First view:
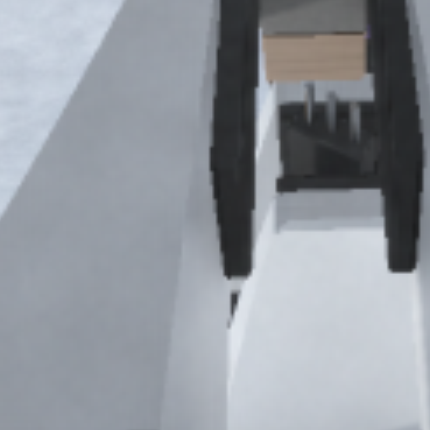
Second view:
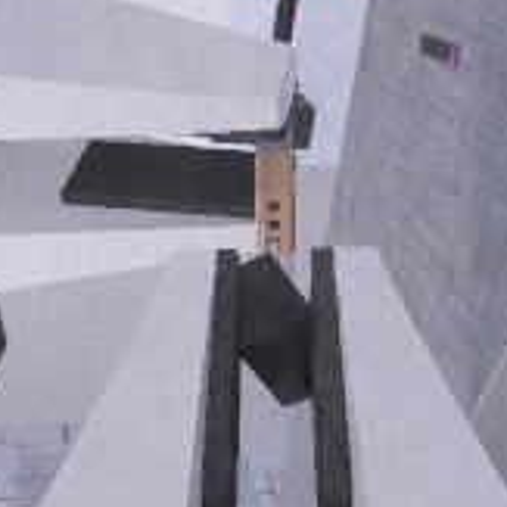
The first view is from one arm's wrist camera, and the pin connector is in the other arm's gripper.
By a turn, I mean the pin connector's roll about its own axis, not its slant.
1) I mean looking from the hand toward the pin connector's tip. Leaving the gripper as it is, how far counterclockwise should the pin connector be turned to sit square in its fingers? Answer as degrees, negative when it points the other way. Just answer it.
-30
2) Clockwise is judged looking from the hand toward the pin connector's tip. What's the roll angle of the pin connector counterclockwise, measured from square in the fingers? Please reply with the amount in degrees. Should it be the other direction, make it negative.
30
